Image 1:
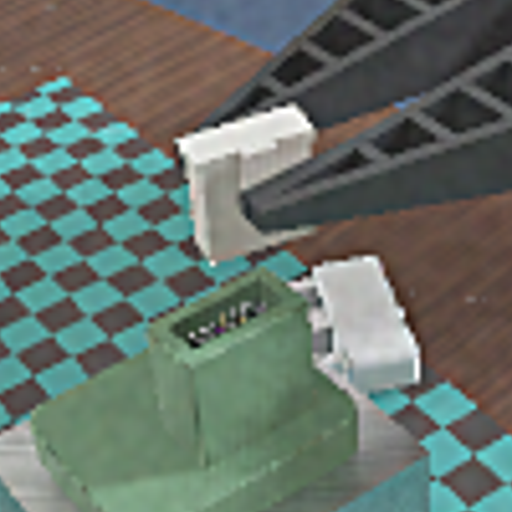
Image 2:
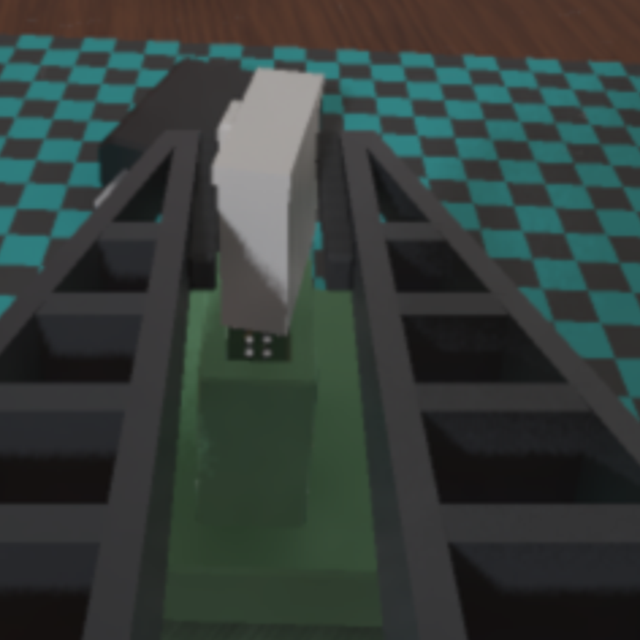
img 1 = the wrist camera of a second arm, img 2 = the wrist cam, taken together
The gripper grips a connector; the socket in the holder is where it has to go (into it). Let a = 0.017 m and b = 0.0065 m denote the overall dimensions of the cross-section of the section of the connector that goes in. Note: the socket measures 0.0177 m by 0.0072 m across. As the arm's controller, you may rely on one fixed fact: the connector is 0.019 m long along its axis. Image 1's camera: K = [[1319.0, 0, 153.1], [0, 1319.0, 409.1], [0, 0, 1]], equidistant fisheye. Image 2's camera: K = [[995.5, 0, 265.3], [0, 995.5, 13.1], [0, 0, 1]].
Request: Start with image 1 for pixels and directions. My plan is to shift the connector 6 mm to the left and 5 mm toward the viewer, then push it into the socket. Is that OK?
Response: No. Tilt the connector's back end 2° away from the viewer, pivoting on its bottom. Twist it 12° anticlockwise, as seen from its back end. Then make that move, and guide it straight in.

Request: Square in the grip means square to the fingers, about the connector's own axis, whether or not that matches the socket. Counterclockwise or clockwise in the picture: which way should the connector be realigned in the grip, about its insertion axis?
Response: counterclockwise
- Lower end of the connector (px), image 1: (255, 237)
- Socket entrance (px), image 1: (226, 313)
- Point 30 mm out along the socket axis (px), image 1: (204, 153)
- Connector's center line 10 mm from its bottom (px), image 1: (250, 185)
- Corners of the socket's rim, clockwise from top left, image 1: (167, 326), (259, 278), (286, 300), (192, 350)
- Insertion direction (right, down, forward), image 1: [0.14, 0.71, 0.69]
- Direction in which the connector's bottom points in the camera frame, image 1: [0.12, 0.69, 0.72]
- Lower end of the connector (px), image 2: (271, 275)
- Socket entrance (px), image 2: (259, 304)
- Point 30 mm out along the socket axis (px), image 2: (270, 79)
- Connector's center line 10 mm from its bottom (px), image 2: (272, 197)
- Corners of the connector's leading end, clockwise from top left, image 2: (259, 222), (316, 230), (286, 337), (221, 327)
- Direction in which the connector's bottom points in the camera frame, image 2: [0.00, 0.90, 0.43]
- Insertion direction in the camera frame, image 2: [-0.04, 0.90, 0.43]
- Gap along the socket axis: 11 mm
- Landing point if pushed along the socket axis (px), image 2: (267, 351)
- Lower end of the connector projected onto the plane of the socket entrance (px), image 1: (261, 290)

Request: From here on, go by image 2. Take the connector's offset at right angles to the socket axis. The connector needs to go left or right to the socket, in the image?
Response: Left

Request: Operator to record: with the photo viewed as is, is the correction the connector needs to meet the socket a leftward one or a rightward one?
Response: Leftward
